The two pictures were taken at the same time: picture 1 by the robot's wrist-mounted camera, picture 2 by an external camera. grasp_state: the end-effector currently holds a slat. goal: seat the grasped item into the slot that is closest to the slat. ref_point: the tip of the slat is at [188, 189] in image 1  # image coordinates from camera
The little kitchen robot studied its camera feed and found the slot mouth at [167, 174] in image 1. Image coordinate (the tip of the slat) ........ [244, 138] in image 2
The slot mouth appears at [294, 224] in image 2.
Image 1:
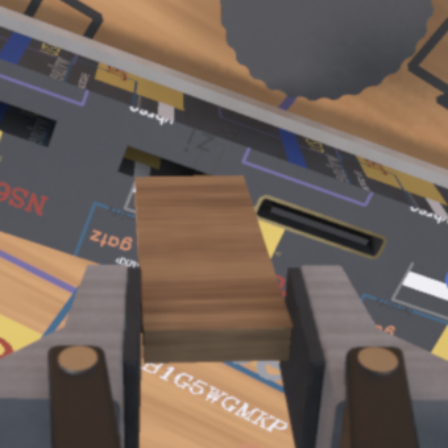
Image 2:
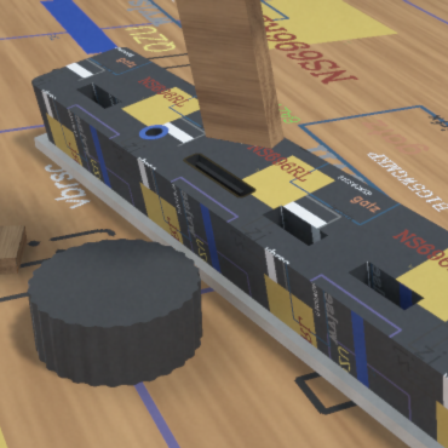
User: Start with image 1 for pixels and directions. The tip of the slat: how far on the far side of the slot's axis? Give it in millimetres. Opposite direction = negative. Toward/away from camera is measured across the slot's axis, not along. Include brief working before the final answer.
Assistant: Image 1: tip at [188, 189], slot at [167, 174]
Image 2: tip at [244, 138], slot at [294, 224]
Let g be the gap along the axis, d the offset away from image 1's camera, and s the offset to the right in image 1
s ≈ 4.5 mm
In image 1 it looks 2.9 mm out along the axis: 0.39 g + 0.92 d - 0.03 s = 2.9
In image 2 it looks 23.5 mm out along the axis: 0.83 g + 0.46 d + 0.32 s = 23.5
Solving: g = 32.4 mm, d = -10.4 mm
So: -10.4
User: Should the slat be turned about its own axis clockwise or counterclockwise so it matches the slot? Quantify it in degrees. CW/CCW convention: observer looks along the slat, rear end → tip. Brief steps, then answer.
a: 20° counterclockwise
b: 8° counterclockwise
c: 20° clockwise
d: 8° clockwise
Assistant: Across its tip, its midline runs from [135, 190] to [242, 188]
Matched to the slot, that would run from [138, 173] to [238, 205]
So it's rolled about 20° counterclockwise
So: c
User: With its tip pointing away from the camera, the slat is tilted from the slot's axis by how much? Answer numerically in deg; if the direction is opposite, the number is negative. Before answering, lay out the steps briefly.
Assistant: If it were straight, the slat would be seen about 24° from end-on
It's seen about 26° from end-on
Its rear end leans 26 - 24 = 2° away from the camera, so its tip points towards the camera
So: -2
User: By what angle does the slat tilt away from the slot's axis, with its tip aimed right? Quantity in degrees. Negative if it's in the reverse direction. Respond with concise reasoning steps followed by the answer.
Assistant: Tip at [188, 189]
50 mm back along its center line: [216, 339]
If it were straight, that would be at [195, 333]
The difference has a component of 21.0 px right
At about 7.12 px/mm, that's 21.0 / 7.12 = 2.9 mm
Its rear end leans asin(2.9 / 50) = 3° that way, so its tip points left
So: -3
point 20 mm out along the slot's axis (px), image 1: [166, 211]
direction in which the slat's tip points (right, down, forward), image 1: [-0.05, -0.43, 0.90]
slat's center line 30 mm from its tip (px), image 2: [222, 24]
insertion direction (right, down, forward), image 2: [0.07, 0.78, 0.62]
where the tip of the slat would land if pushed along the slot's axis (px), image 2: [261, 241]
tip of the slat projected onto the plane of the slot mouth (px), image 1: [186, 131]
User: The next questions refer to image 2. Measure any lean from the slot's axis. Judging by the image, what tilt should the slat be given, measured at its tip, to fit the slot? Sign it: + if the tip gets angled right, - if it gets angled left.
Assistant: -2°
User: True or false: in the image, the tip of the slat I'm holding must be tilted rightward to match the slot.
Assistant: False
